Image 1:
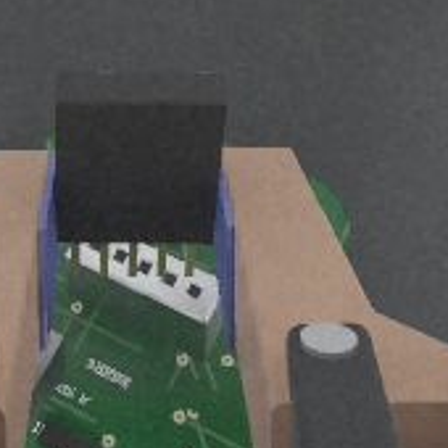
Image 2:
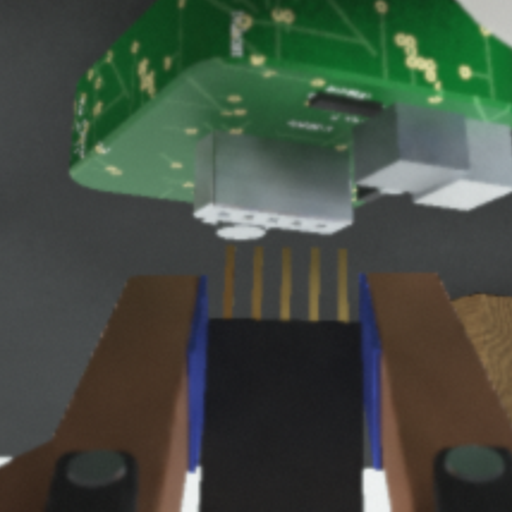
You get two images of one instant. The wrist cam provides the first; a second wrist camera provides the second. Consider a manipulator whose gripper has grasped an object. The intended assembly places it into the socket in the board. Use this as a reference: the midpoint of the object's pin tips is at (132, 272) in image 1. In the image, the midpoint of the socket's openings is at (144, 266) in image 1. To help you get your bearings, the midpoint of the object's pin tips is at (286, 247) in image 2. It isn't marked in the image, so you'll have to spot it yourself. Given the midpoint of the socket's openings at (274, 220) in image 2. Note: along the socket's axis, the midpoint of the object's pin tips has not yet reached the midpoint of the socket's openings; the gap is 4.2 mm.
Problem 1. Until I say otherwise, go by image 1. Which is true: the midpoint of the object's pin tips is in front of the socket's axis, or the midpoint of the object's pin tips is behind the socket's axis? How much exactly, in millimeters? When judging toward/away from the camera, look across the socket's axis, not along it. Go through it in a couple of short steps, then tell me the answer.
Image 1: leading end at (132, 272), socket at (144, 266)
Image 2: leading end at (286, 247), socket at (274, 220)
Let g be the gap along the axis, d the offset away from image 1's camera, and s the offset to the right in image 1
s ≈ -1.5 mm
In image 1 it looks -0.7 mm out along the axis: 0.52 g + 0.85 d + 0.01 s = -0.7
In image 2 it looks 3.3 mm out along the axis: 0.97 g + 0.25 d = 3.3
Solving: g = 4.3 mm, d = -3.4 mm
Final answer: In front, 3.4 mm
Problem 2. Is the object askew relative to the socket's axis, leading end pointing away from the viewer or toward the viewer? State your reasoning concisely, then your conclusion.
If it were straight, the object would be seen about 31° from end-on
It's seen about 34° from end-on
Its tail end leans 34 - 31 = 3° away from the viewer, so its leading end points toward the viewer
Final answer: Toward
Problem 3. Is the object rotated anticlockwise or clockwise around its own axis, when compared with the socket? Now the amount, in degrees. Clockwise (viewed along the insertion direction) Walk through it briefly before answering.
Across its leading end, its midline runs from (71, 272) to (193, 273)
Matched to the socket, that would run from (79, 246) to (187, 299)
So it's rolled about 28° anticlockwise
Final answer: Anticlockwise, 28 degrees
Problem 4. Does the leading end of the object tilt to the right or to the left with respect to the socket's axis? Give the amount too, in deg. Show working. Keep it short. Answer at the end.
Leading end at (132, 272)
30 mm back along its center line: (139, 106)
If it were straight, that would be at (130, 116)
The difference has a component of 9.9 px to the right
At about 9.11 px/mm, that's 9.9 / 9.11 = 1.1 mm
Its tail end leans asin(1.1 / 30) = 2° that way, so its leading end points to the left
Final answer: Left, 2 degrees
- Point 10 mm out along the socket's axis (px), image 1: (144, 220)
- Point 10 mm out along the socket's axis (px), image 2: (274, 302)
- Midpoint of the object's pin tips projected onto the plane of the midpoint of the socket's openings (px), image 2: (286, 213)
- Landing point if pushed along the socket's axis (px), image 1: (132, 291)
